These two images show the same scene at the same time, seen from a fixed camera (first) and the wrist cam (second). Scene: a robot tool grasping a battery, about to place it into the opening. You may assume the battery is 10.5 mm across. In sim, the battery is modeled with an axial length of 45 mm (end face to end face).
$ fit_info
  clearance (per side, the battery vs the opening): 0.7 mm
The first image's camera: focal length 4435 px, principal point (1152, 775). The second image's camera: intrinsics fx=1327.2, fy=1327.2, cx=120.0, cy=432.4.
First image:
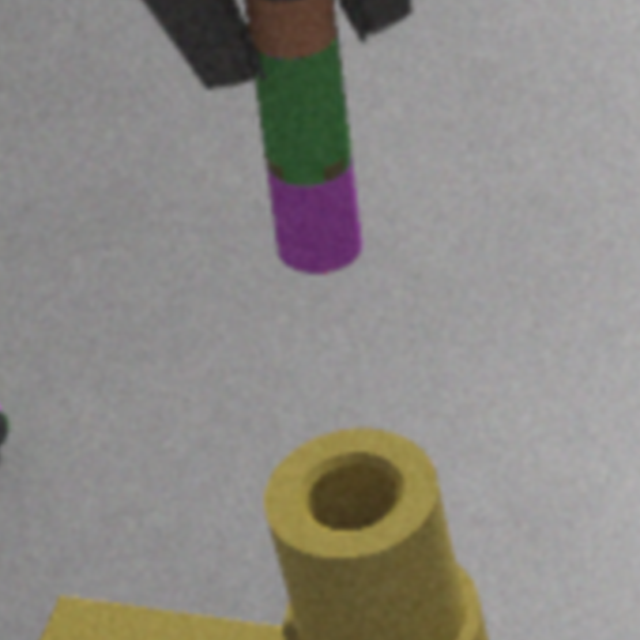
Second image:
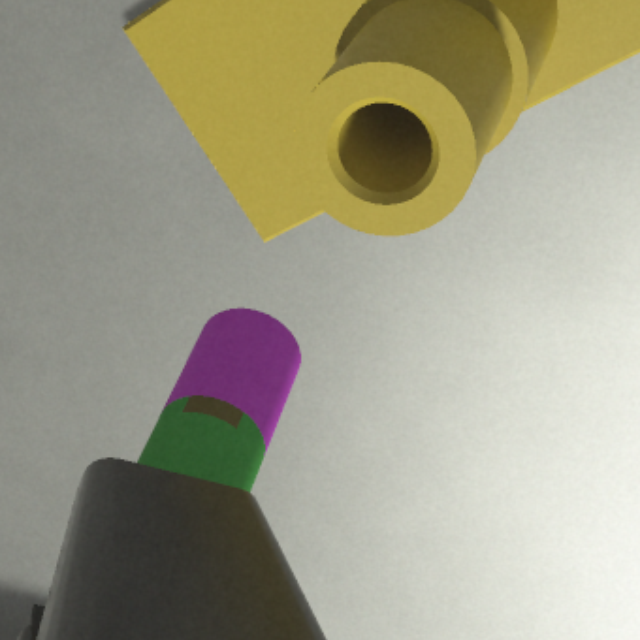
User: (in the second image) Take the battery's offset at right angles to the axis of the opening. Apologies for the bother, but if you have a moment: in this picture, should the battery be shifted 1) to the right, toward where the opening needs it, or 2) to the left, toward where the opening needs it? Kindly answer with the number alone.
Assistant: 1
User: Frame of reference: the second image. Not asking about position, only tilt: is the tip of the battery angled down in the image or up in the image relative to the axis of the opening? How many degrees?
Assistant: Up, 7°
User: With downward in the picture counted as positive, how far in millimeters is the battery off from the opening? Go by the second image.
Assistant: +2.9 mm
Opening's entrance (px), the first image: (350, 491)
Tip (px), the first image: (320, 250)
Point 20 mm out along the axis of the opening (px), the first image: (325, 387)
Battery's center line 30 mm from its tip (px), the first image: (295, 49)
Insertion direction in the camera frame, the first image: [0.02, 0.62, 0.79]
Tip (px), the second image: (251, 347)
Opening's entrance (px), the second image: (382, 152)
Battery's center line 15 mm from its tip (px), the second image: (207, 446)
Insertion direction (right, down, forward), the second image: [0.39, -0.55, 0.74]
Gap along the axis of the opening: 44.1 mm
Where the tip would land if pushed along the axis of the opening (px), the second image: (363, 170)
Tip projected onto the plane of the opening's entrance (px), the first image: (377, 489)
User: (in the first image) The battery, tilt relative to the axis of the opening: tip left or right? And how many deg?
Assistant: Left, 5°
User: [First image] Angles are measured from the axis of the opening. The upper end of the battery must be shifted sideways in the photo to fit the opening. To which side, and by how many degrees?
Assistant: Left, 5°
